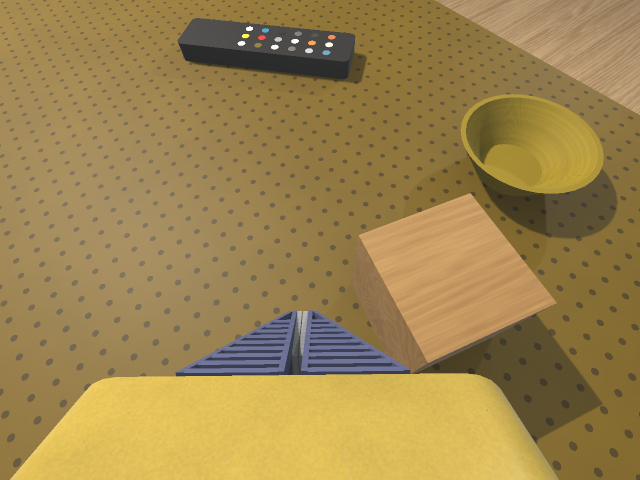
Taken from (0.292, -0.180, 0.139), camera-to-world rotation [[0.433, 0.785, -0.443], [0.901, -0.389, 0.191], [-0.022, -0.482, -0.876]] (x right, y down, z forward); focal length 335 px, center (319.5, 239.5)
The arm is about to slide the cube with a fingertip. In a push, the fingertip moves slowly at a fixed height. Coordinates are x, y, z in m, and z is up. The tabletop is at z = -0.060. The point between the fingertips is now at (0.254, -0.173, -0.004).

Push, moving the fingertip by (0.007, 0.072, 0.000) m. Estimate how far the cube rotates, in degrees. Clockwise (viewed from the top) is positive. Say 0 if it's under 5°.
0

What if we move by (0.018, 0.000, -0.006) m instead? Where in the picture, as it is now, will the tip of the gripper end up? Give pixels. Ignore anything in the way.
(321, 366)

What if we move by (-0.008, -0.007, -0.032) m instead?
(287, 332)
